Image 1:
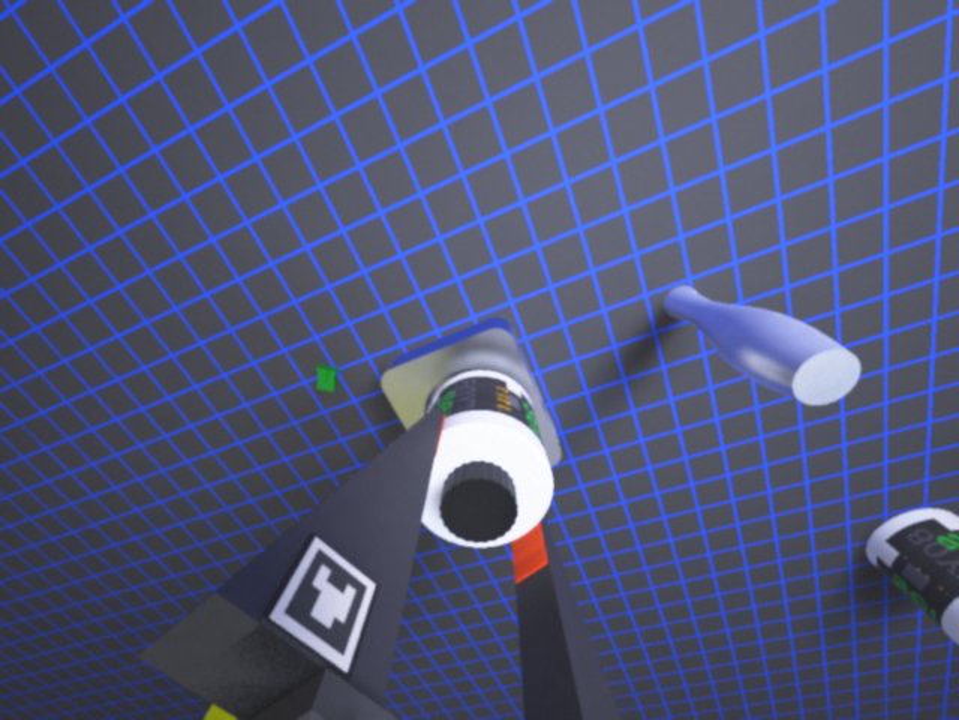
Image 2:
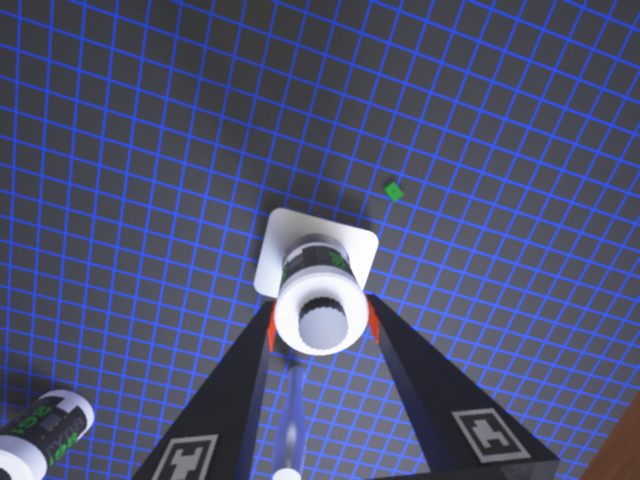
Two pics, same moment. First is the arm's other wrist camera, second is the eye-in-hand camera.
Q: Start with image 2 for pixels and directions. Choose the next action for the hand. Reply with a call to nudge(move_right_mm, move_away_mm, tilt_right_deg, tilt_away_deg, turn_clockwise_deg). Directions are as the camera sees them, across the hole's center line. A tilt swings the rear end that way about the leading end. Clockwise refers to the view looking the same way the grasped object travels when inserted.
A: nudge(-0.1, -4.5, -3, -5, 0)
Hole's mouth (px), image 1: x=476, y=416
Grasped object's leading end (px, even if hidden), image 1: x=481, y=418
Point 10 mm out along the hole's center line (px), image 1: x=475, y=425
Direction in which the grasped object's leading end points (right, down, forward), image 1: [0.02, -0.31, 0.95]
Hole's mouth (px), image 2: x=316, y=266
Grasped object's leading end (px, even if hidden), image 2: x=316, y=274
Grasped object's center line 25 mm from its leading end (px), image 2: x=318, y=287
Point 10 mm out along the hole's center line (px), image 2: x=316, y=270
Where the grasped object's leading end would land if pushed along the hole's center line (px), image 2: x=316, y=271
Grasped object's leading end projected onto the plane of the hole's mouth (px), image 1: x=481, y=412
